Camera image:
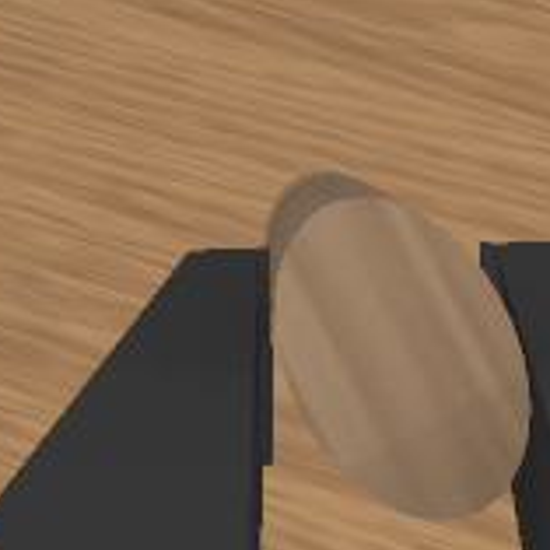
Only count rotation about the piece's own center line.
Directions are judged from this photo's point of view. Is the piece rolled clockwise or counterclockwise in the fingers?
Counterclockwise
